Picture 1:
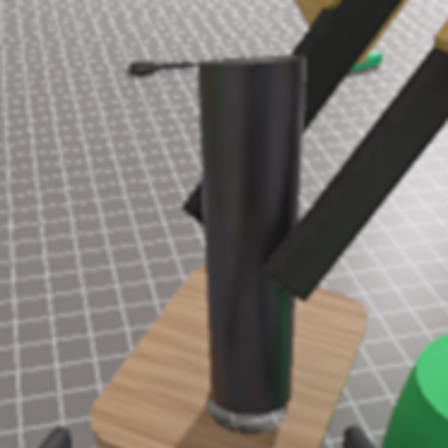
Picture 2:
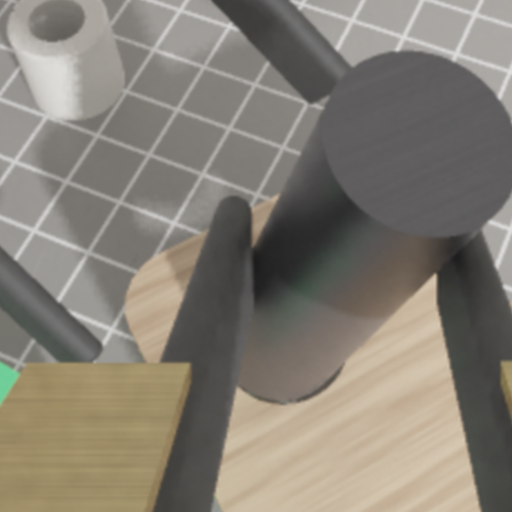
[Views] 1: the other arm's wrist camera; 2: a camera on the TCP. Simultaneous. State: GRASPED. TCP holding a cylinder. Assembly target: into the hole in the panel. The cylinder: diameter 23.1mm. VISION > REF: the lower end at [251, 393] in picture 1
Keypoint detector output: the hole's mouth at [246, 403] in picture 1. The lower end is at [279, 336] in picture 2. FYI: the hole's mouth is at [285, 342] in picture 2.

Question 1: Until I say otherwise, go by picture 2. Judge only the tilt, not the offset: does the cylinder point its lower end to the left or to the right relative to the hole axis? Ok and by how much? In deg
13° left
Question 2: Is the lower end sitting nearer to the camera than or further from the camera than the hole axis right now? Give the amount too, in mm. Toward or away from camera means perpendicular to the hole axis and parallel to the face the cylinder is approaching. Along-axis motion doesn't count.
0.4 mm nearer
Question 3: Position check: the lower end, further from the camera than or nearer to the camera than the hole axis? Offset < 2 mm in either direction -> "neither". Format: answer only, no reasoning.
neither
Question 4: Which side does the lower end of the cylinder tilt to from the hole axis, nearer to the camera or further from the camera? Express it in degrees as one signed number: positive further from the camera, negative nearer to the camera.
10
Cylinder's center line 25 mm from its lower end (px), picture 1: [251, 312]
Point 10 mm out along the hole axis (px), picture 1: [248, 379]
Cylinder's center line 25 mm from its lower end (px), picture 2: [309, 295]
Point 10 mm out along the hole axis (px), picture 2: [282, 320]
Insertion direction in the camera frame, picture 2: [0.01, 0.54, 0.84]
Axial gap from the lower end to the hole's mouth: 4.3 mm
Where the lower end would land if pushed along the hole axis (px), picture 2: [280, 345]
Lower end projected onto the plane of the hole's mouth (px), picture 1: [250, 403]
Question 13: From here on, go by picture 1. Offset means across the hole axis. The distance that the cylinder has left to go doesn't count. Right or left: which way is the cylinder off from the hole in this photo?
It's off to the right.
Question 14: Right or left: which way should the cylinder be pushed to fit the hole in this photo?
It should be pushed to the left.
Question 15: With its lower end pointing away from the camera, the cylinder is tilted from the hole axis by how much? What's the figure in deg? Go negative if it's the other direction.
-16
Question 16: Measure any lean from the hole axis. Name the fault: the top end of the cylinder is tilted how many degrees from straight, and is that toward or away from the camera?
16 degrees away from the camera
